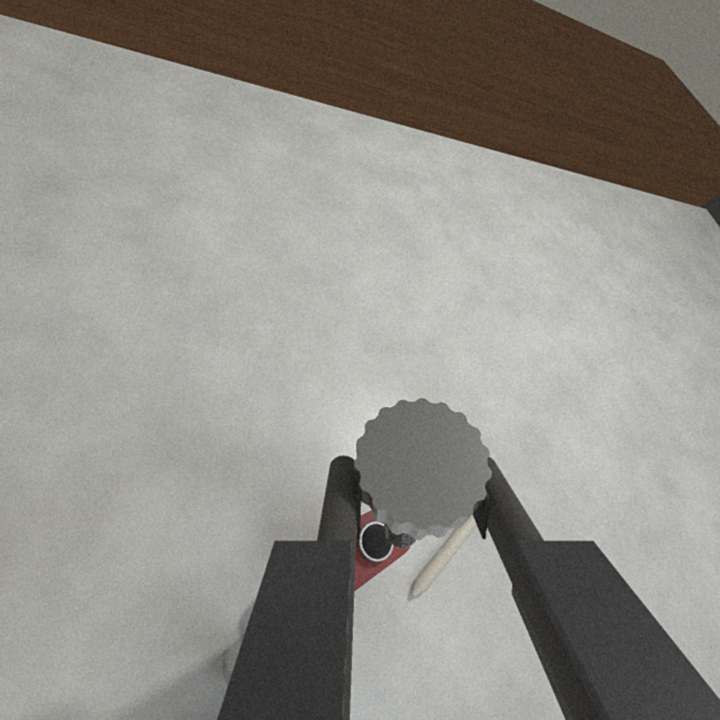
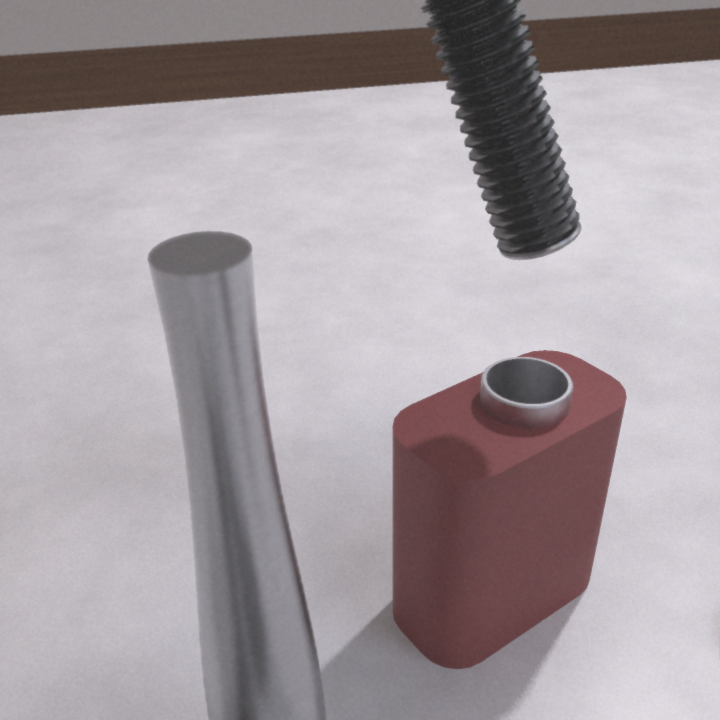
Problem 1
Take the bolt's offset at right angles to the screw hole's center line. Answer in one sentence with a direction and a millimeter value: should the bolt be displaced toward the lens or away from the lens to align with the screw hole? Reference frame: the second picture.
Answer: It should be displaced 2 mm toward the lens.

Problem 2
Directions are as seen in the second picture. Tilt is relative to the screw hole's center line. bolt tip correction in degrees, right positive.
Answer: -20.5

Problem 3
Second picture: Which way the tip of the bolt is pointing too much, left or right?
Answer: It points too much to the right.
